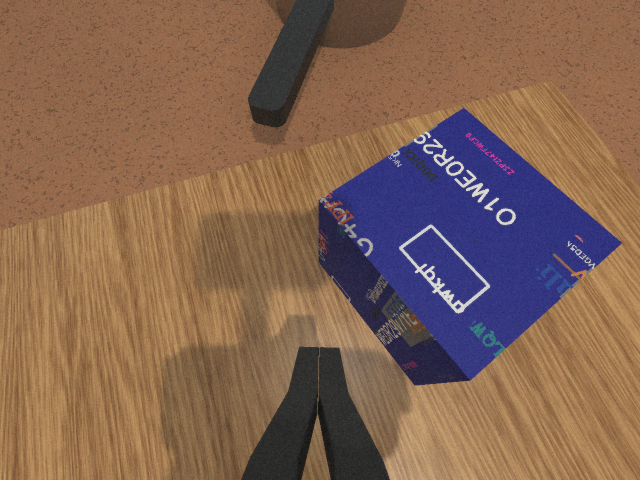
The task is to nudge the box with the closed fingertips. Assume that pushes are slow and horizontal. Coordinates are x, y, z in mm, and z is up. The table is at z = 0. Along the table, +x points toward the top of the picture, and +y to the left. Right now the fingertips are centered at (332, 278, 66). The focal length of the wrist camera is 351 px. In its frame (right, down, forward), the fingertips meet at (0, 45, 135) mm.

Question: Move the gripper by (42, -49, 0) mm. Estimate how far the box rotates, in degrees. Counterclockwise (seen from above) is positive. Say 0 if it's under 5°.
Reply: 0
